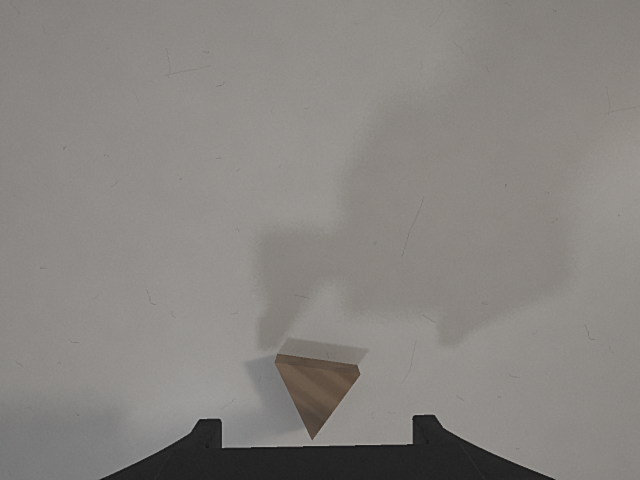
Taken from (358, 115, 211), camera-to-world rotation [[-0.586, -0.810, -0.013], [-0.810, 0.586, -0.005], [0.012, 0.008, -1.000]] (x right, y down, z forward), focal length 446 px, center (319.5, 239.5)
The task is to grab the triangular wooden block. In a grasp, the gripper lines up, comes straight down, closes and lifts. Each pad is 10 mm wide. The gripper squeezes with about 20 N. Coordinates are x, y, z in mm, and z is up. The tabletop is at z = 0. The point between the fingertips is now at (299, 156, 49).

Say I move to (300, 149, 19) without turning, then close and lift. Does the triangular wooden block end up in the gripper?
No.

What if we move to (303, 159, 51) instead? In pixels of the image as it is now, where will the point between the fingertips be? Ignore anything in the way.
(302, 430)

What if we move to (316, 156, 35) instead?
(291, 382)

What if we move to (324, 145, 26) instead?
(303, 345)

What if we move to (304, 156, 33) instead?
(310, 406)
